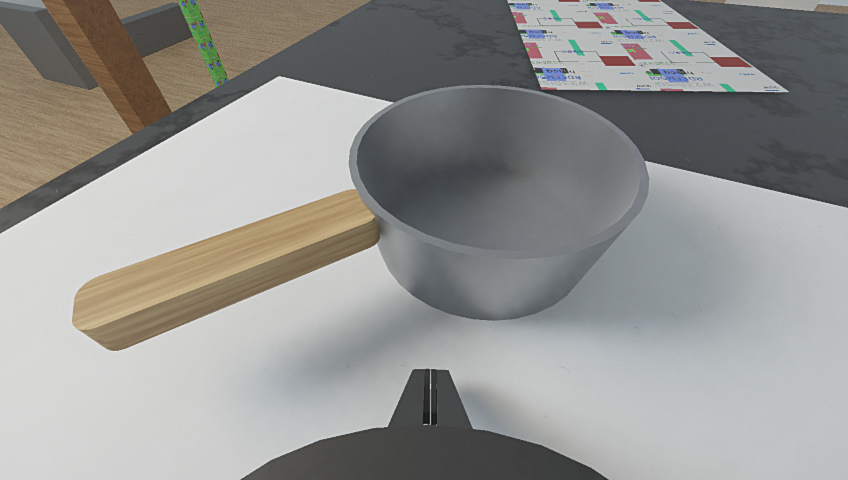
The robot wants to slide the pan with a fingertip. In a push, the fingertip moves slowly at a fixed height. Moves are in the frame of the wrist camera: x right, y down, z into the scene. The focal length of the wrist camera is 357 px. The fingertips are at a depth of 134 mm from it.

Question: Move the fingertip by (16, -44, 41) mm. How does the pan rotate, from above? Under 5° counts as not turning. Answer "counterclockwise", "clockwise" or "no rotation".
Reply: no rotation
